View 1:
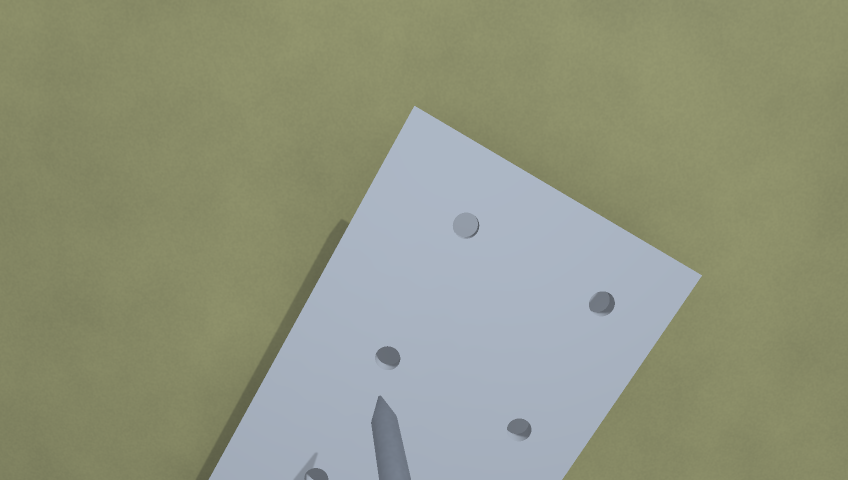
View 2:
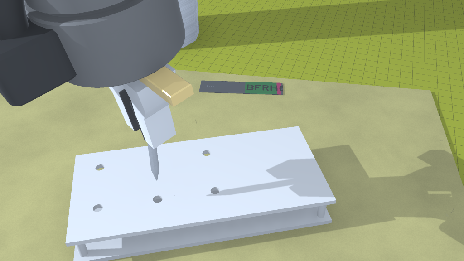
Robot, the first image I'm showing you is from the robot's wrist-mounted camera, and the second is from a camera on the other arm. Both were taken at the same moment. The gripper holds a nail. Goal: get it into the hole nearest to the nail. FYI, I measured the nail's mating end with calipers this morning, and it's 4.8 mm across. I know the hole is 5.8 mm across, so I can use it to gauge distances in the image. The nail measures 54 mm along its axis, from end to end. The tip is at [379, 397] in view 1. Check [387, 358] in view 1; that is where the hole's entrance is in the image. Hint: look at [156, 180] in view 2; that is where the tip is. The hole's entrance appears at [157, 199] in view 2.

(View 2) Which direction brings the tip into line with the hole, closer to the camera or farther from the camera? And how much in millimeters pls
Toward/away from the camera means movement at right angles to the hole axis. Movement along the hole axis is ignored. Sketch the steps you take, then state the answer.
View 2: tip at [156, 180], hole at [157, 199]
View 1: tip at [379, 397], hole at [387, 358]
Let g be the gap along the axis, d the offset away from view 2's camera, and s the offset to the right in view 2
s ≈ 1.2 mm
In view 2 it looks 10.9 mm out along the axis: 0.68 g + 0.73 d = 10.9
In view 1 it looks 0.3 mm across the axis (right is positive): 0.97 d - 0.23 s = 0.3
Solving: g = 15.4 mm, d = 0.6 mm
Answer: Closer, 0.6 mm
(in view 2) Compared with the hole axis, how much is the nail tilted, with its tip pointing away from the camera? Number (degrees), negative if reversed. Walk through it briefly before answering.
Tip at [156, 180]
20 mm back along its center line: [152, 149]
If it were straight, that would be at [152, 154]
The difference has a component of 6.2 px farther from the camera
At about 1.17 px/mm, that's 6.2 / 1.17 = 5.3 mm
Its back end leans asin(5.3 / 20) = 15° that way, so its tip points closer to the camera
Answer: -15
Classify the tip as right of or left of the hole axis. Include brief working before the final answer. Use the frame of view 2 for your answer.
Tip at [156, 180], hole at [157, 199]
Gap along the axis ≈ 15.3 mm
Pushed straight in, it lands at [159, 198]
Its miss has a component of 2.0 px right
Scale that way ≈ 1.68 px/mm
Offset = 2.0 / 1.68 = 1.2 mm
Answer: Right
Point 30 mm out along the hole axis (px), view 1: [369, 434]
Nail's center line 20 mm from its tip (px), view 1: [394, 477]
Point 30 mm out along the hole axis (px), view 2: [151, 162]
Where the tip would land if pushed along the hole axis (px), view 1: [387, 363]
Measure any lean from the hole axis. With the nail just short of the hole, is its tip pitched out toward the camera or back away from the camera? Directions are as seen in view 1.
Out toward the camera
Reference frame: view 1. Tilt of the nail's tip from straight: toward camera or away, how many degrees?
Toward, 5°
